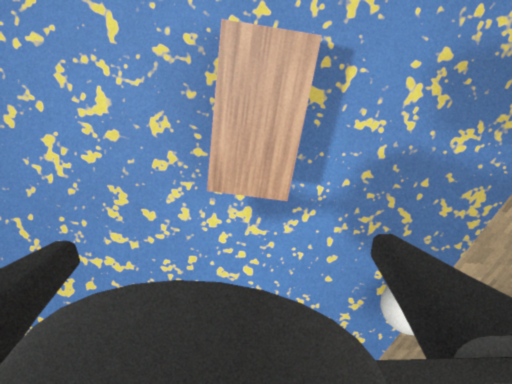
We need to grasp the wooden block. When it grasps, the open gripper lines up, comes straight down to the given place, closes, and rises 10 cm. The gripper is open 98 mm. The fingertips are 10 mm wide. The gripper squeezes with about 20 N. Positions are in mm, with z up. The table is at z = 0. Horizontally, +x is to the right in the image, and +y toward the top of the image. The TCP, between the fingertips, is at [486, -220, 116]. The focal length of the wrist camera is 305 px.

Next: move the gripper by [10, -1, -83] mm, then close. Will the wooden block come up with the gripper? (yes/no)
yes

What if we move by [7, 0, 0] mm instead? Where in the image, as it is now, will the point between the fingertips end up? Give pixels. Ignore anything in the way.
[244, 249]

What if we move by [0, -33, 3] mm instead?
[228, 328]

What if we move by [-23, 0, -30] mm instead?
[175, 207]
